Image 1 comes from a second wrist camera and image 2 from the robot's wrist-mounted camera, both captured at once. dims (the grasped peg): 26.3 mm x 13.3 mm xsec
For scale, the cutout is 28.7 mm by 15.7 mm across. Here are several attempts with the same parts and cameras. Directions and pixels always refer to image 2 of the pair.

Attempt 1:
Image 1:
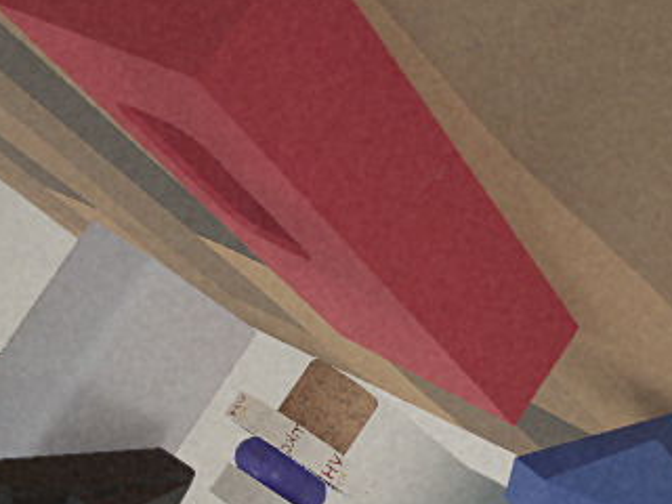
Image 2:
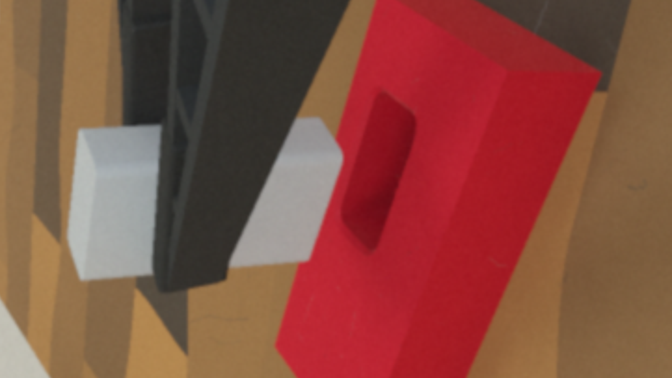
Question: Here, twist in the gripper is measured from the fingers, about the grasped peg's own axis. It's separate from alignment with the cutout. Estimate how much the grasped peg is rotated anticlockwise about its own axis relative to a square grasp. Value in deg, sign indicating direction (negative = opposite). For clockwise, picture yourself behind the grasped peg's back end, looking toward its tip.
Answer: 14

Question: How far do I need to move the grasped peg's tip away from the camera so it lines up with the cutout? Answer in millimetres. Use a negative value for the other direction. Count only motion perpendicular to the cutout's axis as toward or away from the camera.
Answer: -1.1

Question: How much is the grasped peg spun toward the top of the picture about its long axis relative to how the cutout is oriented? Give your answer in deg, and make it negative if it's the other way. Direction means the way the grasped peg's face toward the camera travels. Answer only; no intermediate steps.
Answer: -10

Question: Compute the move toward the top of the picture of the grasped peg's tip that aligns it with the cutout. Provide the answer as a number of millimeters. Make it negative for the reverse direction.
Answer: 3.3

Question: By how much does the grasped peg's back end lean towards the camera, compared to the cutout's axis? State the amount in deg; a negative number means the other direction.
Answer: -4
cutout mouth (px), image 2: [372, 172]

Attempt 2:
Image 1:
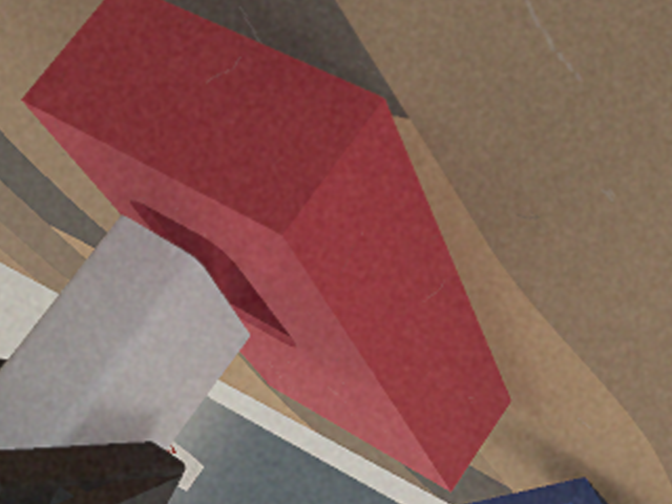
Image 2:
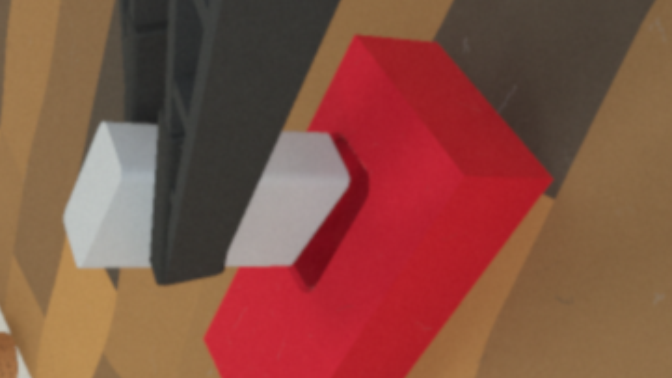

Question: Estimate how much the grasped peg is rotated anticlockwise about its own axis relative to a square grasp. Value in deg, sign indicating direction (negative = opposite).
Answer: 4

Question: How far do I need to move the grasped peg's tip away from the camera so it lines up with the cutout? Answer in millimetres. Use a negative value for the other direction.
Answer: -1.7

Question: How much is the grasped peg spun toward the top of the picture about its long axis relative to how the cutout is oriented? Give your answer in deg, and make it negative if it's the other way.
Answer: -8

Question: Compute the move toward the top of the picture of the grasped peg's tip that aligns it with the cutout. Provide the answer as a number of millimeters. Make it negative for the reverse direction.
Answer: -2.6

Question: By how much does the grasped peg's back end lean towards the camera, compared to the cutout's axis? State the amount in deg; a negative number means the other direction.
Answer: 0
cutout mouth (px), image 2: [320, 215]

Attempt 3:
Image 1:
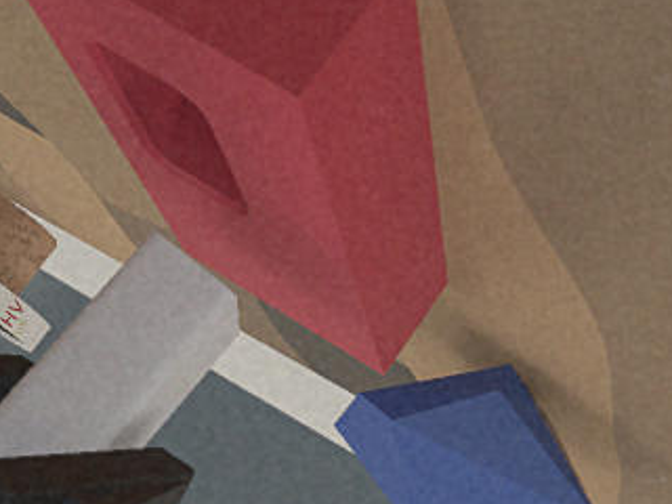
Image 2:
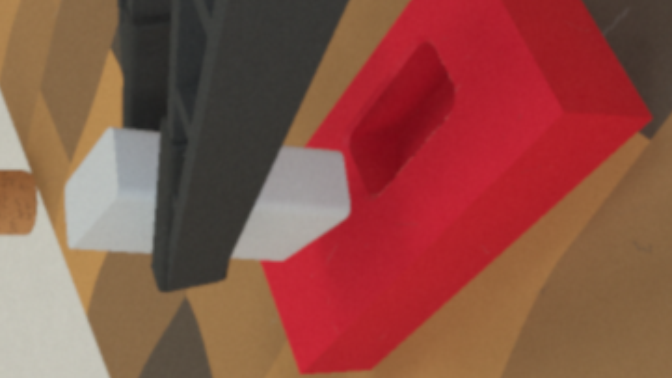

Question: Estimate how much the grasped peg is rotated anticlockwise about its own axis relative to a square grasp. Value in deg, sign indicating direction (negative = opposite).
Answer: -14

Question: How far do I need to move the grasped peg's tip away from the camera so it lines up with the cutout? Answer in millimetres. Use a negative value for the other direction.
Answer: -10.5

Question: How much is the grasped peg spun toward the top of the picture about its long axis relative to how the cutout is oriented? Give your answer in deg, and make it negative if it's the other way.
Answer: -14

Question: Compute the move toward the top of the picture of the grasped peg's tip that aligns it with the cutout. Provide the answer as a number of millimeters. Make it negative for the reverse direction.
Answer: 16.7

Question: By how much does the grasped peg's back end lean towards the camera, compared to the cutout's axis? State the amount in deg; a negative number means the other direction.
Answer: -2
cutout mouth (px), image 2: [394, 121]

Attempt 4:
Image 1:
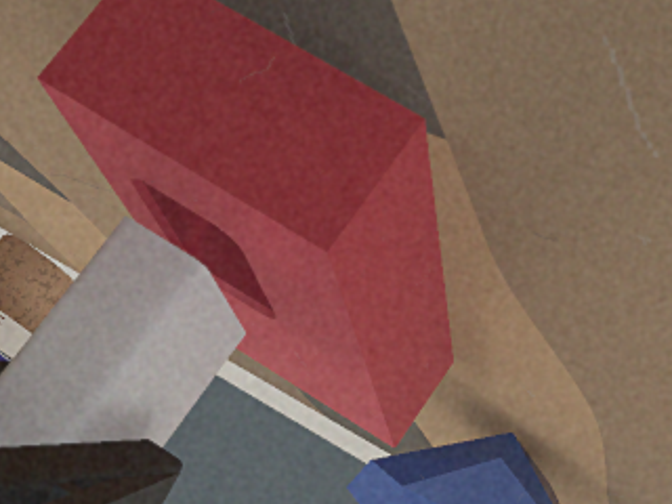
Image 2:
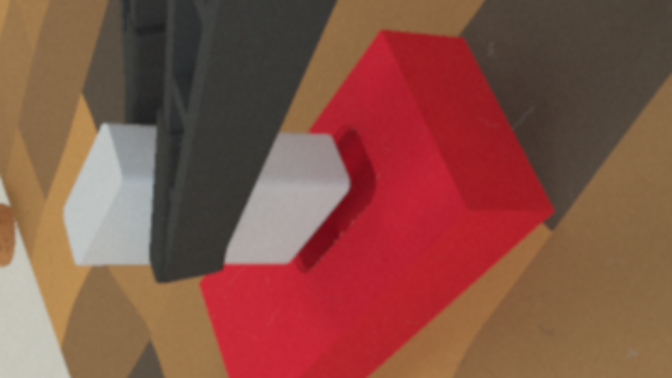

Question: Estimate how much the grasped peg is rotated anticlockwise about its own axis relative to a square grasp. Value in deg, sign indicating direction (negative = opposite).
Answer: 0

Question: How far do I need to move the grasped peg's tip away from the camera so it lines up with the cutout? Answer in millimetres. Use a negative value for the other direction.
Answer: 0.0

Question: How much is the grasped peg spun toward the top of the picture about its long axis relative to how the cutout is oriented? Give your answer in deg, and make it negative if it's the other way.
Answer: 0

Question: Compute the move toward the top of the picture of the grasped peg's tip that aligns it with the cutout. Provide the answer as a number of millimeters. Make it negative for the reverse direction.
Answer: 0.0

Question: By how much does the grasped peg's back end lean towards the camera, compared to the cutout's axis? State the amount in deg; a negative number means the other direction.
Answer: 0
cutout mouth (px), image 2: [324, 201]

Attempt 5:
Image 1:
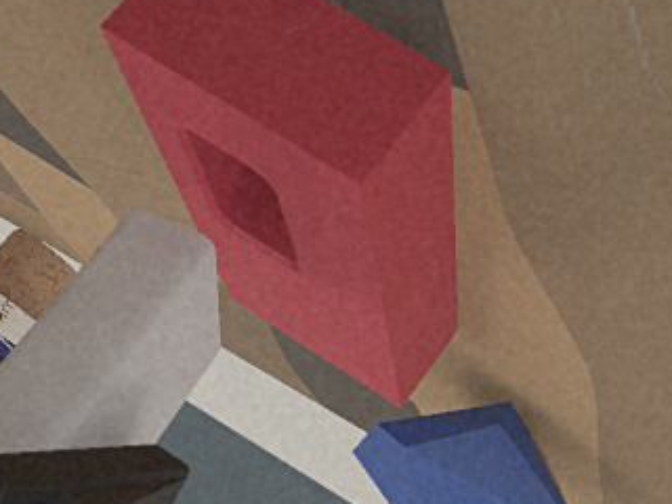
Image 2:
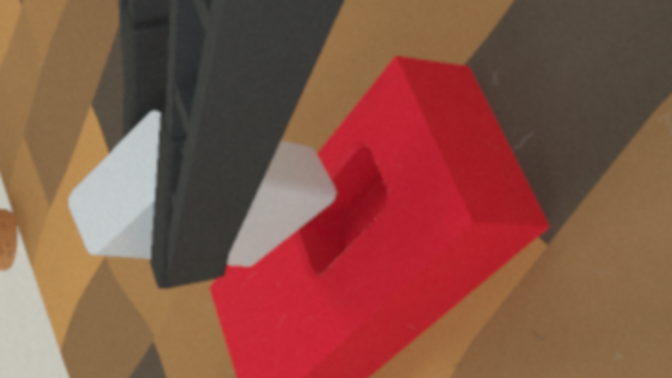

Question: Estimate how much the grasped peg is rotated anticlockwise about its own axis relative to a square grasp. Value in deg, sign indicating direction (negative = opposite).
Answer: 1

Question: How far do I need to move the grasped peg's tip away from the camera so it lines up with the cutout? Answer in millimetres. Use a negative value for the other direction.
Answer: 0.8

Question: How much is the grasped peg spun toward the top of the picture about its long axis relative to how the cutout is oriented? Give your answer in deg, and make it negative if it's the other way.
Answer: 0

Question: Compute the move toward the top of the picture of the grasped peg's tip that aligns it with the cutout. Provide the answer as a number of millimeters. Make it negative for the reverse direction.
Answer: -0.1

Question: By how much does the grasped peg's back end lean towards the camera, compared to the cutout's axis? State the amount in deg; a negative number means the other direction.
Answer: 20
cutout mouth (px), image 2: [336, 212]

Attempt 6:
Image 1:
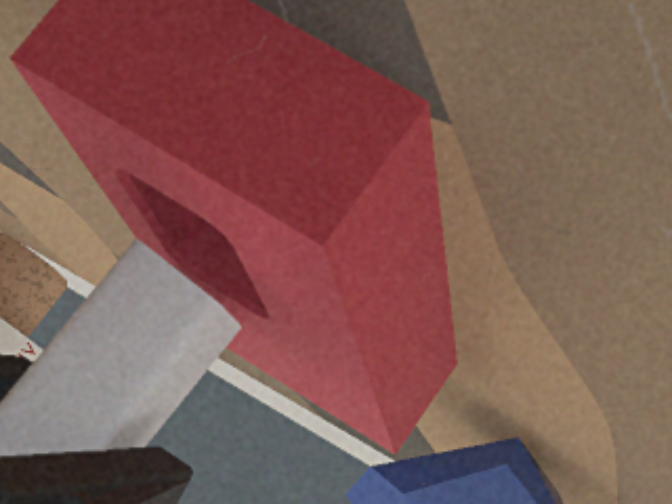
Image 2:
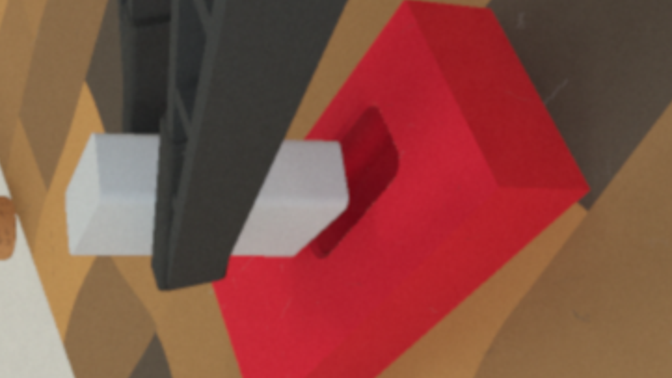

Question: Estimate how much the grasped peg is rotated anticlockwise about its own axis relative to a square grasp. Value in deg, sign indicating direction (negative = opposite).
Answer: -13

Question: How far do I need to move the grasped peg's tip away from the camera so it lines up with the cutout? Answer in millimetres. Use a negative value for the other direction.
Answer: -4.9

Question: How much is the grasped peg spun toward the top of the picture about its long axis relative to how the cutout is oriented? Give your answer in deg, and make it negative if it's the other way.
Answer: -13

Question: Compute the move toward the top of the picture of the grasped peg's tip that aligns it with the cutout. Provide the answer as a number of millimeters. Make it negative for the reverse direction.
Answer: 3.6

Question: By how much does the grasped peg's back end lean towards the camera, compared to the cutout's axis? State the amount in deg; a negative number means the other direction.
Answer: -9
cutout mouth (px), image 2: [343, 182]
